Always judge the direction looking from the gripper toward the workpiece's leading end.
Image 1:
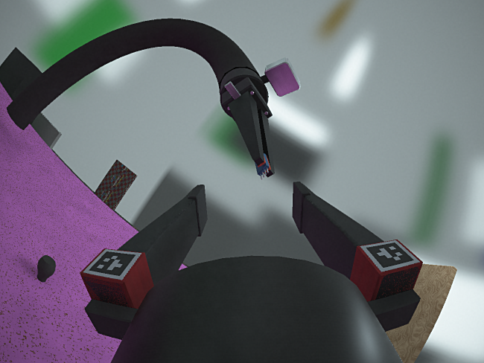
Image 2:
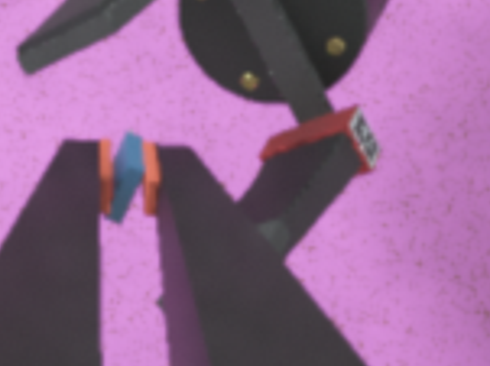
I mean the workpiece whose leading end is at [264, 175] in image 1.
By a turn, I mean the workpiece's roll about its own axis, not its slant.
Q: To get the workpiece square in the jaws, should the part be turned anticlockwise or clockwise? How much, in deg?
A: 19° anticlockwise
